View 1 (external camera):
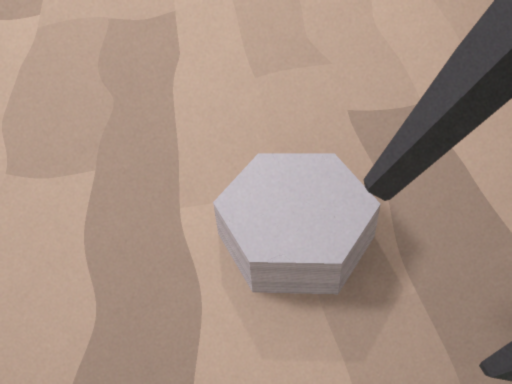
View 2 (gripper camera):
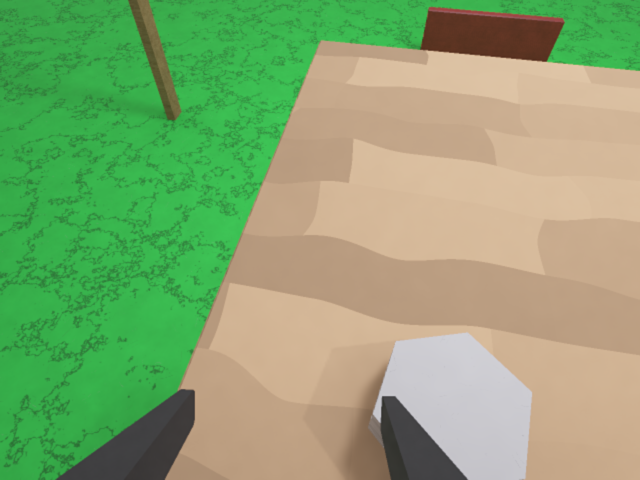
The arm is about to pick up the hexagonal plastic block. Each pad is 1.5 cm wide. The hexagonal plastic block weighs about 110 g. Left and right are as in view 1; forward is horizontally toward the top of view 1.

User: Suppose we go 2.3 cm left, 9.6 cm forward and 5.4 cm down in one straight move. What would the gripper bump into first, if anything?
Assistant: The hexagonal plastic block
